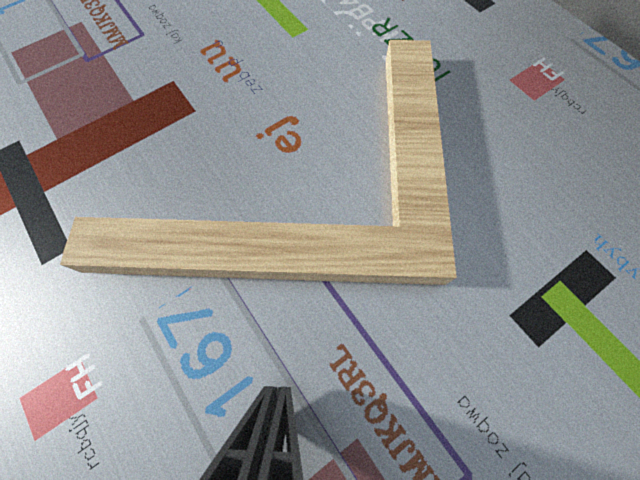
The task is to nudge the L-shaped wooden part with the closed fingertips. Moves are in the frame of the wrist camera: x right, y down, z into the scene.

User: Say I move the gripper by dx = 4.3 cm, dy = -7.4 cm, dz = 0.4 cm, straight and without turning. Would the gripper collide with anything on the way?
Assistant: No.

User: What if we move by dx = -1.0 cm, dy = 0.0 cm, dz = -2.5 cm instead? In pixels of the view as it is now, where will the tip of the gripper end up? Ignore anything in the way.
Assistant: [224, 453]

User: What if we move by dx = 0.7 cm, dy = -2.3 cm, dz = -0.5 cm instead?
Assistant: [298, 340]

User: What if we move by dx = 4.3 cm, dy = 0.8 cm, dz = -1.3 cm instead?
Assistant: [419, 455]
